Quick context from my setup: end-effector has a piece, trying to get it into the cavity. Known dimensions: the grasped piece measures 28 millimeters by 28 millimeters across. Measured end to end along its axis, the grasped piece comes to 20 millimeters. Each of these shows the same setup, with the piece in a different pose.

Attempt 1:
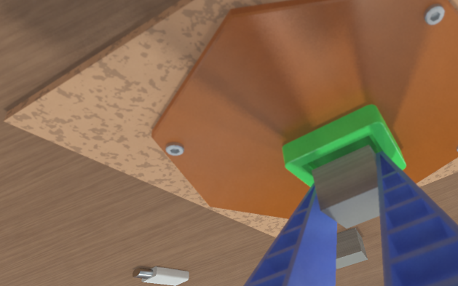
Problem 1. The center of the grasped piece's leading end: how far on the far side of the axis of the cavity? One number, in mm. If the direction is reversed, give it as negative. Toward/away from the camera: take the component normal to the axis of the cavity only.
0.0

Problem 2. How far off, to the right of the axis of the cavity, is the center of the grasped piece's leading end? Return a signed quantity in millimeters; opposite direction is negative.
0.0

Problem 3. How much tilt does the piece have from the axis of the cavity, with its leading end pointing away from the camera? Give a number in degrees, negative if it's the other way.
0

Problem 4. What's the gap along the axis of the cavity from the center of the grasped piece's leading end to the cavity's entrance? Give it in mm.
2.1 mm

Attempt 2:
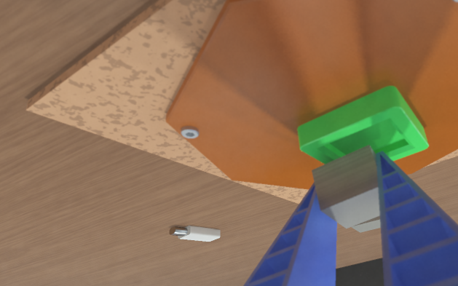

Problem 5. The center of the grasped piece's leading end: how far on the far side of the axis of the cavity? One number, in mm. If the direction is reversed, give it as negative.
7.7

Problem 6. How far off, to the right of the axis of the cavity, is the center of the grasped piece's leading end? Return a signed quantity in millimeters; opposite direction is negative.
-9.7

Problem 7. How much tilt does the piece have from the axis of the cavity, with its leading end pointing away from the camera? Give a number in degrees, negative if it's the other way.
7

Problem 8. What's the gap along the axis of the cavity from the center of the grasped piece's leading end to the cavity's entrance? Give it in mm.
5.9 mm

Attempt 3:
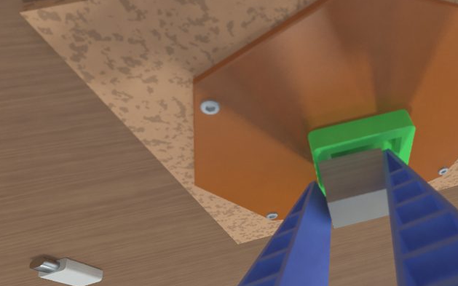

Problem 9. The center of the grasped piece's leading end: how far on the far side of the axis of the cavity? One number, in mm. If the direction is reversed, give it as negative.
-4.2

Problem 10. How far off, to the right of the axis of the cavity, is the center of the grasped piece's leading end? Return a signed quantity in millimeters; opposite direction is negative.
-6.8

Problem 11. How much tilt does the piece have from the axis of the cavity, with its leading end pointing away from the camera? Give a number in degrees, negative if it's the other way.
0

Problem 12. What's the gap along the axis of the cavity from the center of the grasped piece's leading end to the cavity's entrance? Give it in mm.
2.3 mm

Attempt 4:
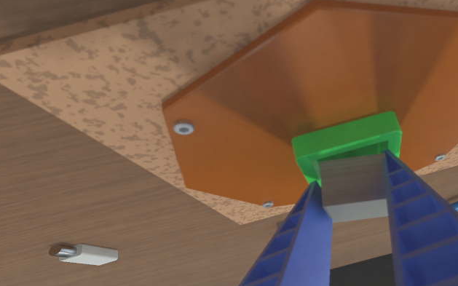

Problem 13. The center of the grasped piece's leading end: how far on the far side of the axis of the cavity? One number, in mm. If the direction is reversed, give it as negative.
-2.3

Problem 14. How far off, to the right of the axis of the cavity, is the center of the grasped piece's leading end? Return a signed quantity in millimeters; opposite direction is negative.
0.3

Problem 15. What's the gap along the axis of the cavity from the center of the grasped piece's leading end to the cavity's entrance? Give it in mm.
3.0 mm

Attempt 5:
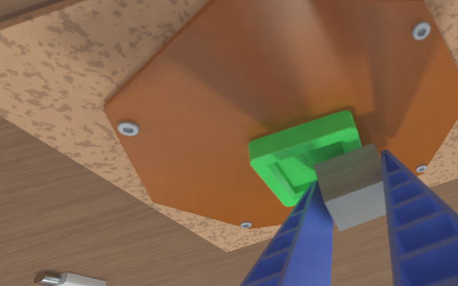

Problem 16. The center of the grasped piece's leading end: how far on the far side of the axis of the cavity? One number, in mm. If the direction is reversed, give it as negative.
3.8

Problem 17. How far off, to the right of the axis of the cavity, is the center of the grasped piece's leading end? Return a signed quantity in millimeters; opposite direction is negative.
14.8

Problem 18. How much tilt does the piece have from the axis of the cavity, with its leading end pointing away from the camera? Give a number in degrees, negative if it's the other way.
4

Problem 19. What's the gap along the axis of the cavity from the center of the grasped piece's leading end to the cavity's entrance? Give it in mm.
1.9 mm

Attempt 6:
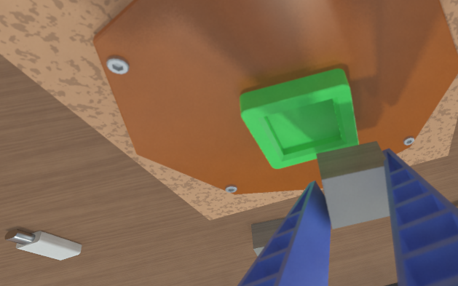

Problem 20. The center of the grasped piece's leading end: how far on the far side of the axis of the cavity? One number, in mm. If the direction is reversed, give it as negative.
14.6

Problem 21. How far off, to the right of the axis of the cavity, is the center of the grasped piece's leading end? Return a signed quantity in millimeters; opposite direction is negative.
15.1

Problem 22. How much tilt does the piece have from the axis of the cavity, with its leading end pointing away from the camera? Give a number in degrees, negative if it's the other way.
23

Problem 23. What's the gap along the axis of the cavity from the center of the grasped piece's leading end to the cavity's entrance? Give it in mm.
17.9 mm

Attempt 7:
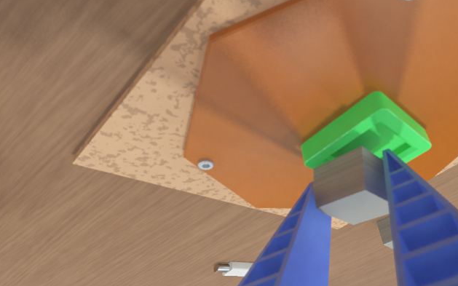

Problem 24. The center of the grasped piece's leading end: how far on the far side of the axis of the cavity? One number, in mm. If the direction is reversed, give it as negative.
0.5

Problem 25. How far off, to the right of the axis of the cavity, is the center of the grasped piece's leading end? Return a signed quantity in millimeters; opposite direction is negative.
-8.5

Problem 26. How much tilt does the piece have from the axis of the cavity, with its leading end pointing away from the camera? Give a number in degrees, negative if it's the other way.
-1

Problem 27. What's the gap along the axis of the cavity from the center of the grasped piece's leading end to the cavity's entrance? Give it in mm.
4.3 mm

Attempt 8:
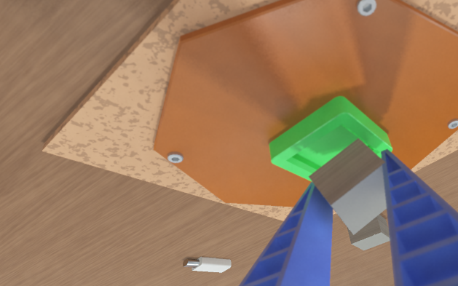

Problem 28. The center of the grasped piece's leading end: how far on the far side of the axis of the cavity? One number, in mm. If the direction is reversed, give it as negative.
-3.4

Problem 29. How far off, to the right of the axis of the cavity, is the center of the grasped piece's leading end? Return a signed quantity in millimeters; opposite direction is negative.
2.2

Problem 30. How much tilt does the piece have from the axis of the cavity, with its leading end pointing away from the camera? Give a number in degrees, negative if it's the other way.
14

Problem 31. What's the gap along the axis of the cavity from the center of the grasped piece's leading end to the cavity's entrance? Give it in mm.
13.7 mm
